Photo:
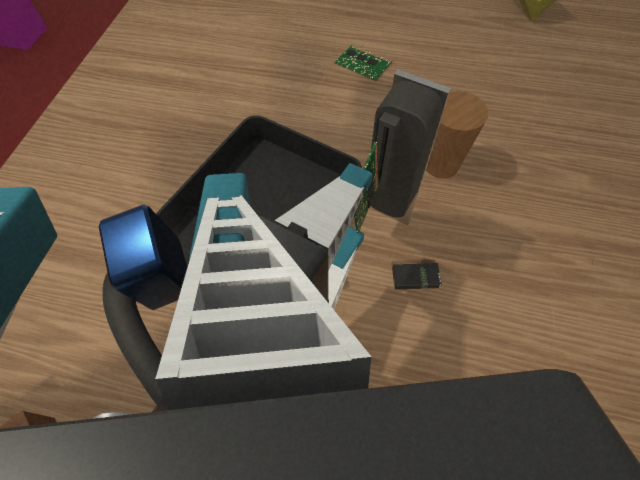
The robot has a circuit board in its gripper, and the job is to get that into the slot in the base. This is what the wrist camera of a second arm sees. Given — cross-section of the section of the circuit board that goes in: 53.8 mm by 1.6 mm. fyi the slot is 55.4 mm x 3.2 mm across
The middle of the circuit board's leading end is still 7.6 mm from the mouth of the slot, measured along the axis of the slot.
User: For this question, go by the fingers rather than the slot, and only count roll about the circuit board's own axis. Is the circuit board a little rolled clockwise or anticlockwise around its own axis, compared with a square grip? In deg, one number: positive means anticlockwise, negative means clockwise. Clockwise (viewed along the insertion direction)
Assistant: +3
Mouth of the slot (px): [381, 158]
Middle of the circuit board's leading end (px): [376, 166]
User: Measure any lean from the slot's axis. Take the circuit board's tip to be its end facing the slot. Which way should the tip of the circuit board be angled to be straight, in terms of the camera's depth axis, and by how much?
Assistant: Away from the camera, 8°
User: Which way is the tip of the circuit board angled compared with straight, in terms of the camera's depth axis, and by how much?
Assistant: Toward the camera, 8°
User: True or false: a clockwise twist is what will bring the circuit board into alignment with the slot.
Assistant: True
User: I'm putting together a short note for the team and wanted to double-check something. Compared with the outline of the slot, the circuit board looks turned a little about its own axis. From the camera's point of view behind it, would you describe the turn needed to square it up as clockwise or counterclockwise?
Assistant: Clockwise
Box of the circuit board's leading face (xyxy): [374, 142, 377, 186]
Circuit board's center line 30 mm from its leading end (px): [359, 206]
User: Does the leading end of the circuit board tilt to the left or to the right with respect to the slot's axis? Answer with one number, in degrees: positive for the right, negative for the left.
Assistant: -9
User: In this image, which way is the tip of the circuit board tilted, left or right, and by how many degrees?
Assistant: Left, 9 degrees
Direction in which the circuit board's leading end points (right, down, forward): [0.38, -0.88, 0.29]
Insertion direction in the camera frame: [0.50, -0.76, 0.42]
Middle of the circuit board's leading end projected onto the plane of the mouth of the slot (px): [381, 158]
